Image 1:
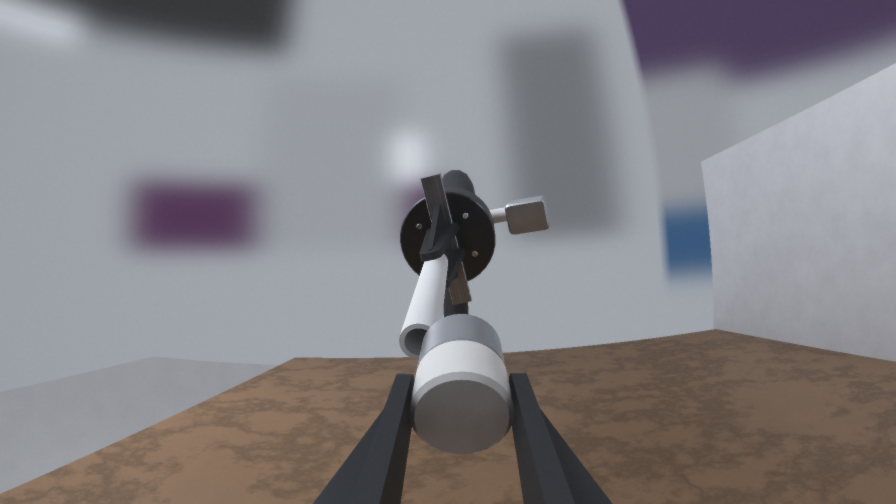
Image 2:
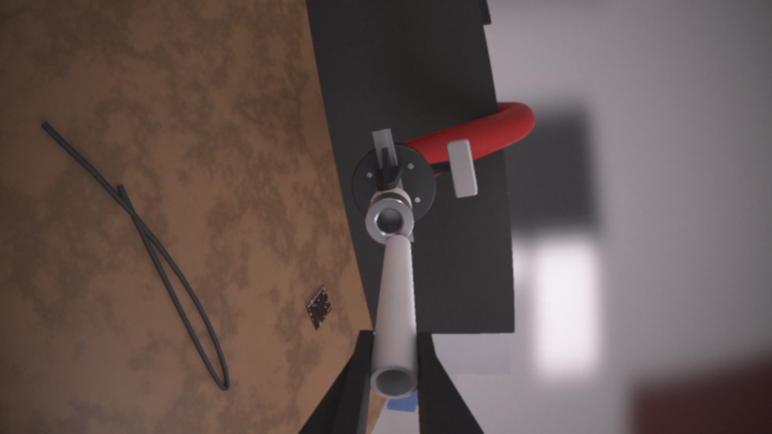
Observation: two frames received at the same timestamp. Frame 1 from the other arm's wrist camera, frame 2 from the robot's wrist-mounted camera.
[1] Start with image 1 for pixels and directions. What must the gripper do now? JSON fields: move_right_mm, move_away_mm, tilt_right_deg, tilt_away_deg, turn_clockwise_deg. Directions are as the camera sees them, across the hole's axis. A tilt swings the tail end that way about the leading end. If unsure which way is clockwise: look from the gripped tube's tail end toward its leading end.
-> {"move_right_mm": 16.7, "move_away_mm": 0.4, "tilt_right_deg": 0, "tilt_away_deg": 0, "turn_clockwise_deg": 0}
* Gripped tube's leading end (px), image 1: (419, 342)
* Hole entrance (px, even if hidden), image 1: (461, 350)
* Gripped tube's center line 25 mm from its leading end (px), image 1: (424, 318)
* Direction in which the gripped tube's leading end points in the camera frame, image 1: [-0.01, 0.22, -0.98]
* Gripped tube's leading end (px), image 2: (398, 246)
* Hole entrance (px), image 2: (389, 222)
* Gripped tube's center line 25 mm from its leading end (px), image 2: (397, 261)
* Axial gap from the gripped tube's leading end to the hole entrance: 2.3 mm
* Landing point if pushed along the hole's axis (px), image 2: (398, 245)
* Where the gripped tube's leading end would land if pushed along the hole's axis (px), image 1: (418, 344)
